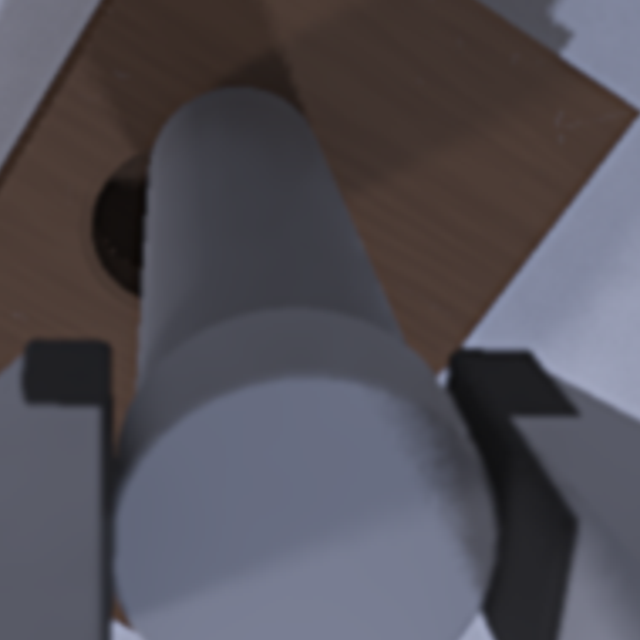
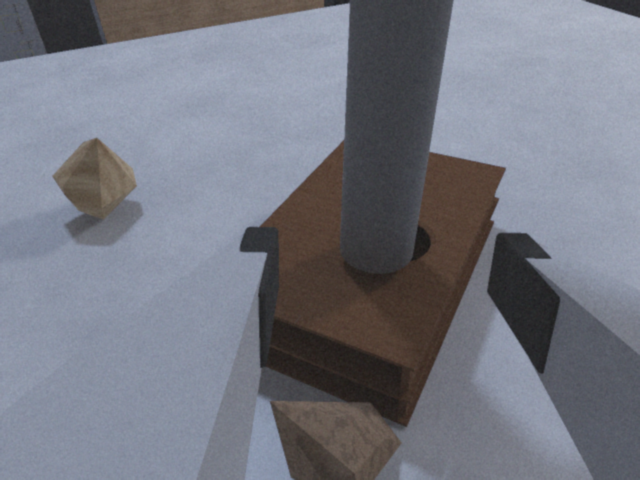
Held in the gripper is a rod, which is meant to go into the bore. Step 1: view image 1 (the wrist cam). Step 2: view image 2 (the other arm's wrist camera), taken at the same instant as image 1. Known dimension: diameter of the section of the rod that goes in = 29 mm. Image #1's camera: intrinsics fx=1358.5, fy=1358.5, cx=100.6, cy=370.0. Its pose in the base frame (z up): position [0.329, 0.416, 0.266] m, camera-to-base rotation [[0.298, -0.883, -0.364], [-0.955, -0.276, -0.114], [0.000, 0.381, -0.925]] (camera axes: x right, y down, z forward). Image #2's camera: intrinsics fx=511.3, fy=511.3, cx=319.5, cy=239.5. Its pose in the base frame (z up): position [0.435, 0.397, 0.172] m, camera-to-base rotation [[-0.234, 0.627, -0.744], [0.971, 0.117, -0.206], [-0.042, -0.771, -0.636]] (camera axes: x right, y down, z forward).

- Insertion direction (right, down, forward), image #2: [0.04, 0.77, 0.64]
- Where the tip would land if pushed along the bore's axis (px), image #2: [375, 257]
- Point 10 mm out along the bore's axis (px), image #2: [397, 219]
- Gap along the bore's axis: 2.9 mm
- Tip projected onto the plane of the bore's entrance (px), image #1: [233, 165]
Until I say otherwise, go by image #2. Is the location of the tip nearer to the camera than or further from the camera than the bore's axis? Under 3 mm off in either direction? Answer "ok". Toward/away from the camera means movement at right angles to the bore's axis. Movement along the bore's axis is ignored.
Nearer
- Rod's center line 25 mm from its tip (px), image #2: [381, 200]
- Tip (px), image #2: [375, 252]
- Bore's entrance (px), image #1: [173, 228]
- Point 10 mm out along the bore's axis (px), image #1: [176, 245]
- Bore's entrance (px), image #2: [395, 238]
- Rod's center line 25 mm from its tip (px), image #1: [242, 209]
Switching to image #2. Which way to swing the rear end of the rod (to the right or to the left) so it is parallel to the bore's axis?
Left
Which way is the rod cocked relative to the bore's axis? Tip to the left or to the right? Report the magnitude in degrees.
3° left
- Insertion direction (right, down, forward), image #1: [0.00, -0.38, 0.92]
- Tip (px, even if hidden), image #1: [235, 169]
